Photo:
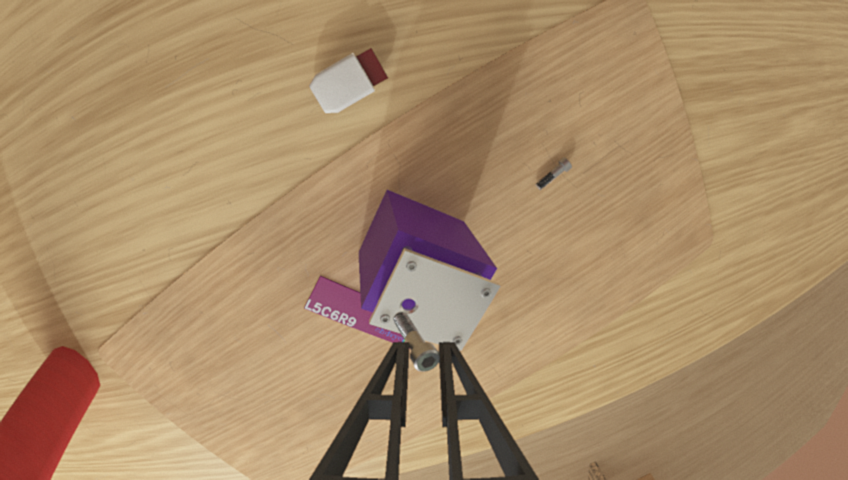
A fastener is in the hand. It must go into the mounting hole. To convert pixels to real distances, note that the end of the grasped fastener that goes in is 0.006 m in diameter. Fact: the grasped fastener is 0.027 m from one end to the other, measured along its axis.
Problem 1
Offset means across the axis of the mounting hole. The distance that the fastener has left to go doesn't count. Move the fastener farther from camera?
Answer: Yes
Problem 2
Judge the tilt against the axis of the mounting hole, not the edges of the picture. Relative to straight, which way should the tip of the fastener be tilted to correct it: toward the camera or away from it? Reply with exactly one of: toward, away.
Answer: away
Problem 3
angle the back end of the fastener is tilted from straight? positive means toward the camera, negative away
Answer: -4.1°
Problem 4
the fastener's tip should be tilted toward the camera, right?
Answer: no
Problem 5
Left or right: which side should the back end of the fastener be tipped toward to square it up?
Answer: Left
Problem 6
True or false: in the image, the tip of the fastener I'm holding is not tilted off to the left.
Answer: False
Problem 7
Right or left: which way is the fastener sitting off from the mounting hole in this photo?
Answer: left
